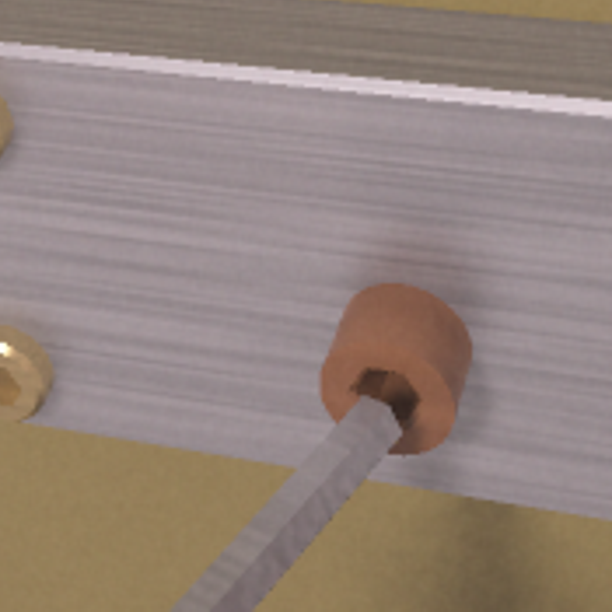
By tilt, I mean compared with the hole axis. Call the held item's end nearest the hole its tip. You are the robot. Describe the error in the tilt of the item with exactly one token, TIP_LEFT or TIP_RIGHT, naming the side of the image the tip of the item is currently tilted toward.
TIP_RIGHT

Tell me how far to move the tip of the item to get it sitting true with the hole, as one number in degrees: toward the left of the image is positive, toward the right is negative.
16°

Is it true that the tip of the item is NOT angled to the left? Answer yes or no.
yes

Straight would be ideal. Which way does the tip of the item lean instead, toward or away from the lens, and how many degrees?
Away from the lens, 2°

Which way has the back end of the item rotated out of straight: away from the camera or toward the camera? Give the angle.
Toward the camera, 2°

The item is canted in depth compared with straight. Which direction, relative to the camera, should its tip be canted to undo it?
Toward the camera
